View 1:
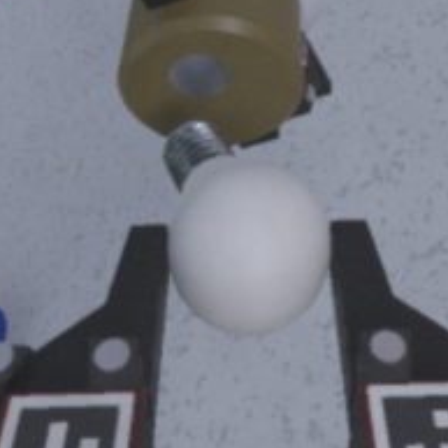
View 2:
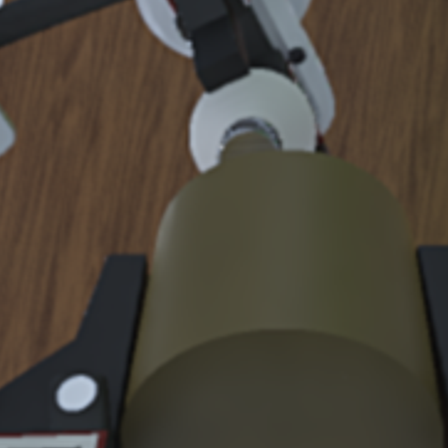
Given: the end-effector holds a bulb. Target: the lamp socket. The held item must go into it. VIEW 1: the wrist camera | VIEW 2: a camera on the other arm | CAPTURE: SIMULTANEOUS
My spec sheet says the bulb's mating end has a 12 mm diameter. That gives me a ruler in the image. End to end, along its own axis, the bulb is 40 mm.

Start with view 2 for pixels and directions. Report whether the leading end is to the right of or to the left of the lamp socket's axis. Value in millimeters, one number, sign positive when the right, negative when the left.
-1

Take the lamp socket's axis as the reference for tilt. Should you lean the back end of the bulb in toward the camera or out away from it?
toward

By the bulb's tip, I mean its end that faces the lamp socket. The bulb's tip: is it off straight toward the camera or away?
Toward, by 28°.
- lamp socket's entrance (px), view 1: (199,76)
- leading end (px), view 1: (191,146)
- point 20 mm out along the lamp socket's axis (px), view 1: (192,154)
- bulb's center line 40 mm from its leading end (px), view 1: (283,301)
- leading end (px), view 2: (249,162)
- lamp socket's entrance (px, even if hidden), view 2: (252,241)
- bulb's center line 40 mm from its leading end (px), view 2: (255,121)
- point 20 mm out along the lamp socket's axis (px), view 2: (257,157)
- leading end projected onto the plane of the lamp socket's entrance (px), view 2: (243,244)
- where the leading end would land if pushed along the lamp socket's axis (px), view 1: (198,70)

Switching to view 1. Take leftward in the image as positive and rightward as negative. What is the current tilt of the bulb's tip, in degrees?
23°

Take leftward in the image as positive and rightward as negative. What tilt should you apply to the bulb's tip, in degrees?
-23°

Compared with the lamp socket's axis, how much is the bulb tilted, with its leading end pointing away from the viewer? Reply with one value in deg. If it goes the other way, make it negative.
16

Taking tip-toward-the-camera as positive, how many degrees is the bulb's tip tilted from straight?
-16 degrees
